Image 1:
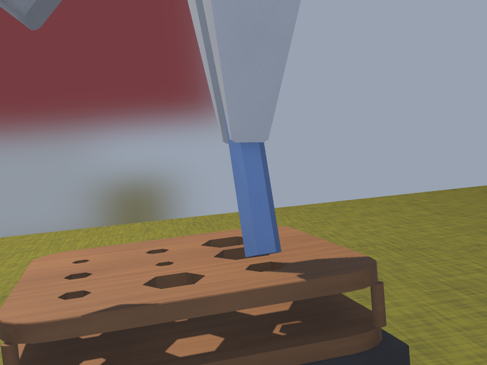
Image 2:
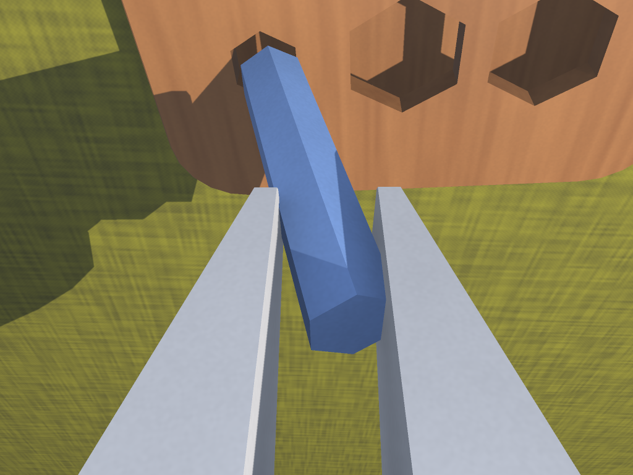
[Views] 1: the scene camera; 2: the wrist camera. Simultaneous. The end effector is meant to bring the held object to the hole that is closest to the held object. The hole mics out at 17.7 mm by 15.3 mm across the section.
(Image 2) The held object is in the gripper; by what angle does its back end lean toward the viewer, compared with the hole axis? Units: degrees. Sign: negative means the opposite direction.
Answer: 3.7

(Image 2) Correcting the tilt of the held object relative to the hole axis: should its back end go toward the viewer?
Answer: No

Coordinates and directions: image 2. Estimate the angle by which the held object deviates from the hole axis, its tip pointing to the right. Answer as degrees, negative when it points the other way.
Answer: -13.4

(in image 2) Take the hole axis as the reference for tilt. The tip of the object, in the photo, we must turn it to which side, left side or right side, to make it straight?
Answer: right
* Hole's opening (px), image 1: (265, 266)
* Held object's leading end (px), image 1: (263, 254)
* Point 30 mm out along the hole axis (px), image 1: (259, 193)
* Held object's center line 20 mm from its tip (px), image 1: (256, 206)
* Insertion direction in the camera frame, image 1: [0.09, 0.99, 0.07]
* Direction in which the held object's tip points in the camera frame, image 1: [0.15, 0.98, -0.16]
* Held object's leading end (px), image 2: (270, 76)
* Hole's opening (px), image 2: (265, 66)
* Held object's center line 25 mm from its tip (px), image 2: (291, 139)
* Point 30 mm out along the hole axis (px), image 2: (253, 144)
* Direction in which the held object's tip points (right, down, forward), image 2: [-0.23, -0.71, 0.67]
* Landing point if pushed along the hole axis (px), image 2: (271, 65)
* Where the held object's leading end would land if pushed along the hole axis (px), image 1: (264, 265)

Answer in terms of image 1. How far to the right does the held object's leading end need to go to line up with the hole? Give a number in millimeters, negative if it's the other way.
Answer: 0
